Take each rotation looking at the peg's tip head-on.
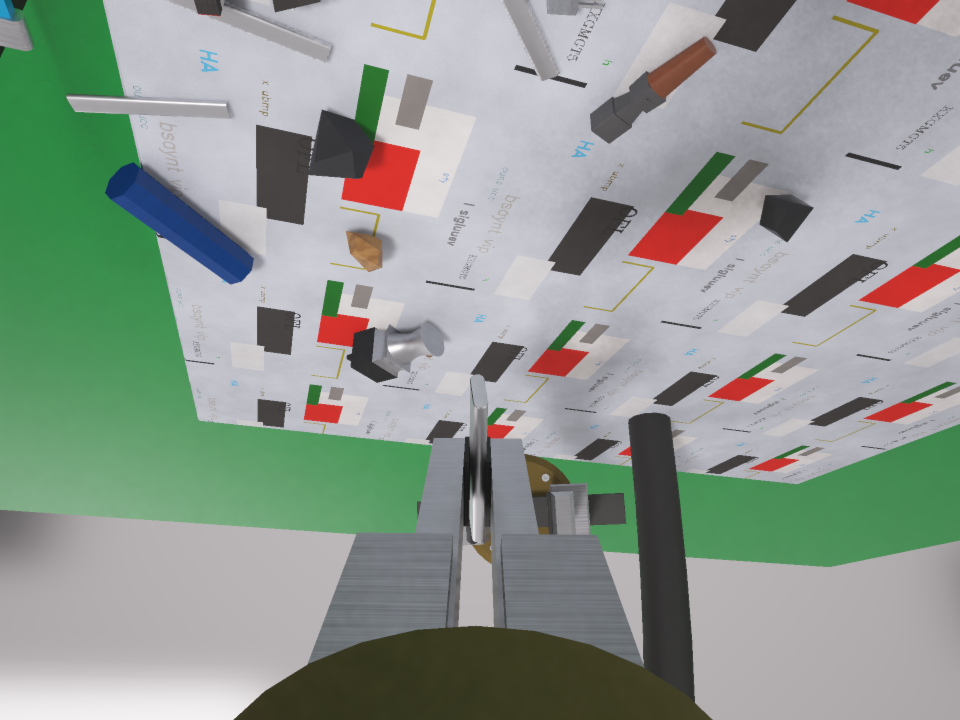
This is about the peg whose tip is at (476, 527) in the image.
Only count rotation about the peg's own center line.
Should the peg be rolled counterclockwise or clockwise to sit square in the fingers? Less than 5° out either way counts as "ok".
counterclockwise
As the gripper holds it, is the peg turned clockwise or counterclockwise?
clockwise
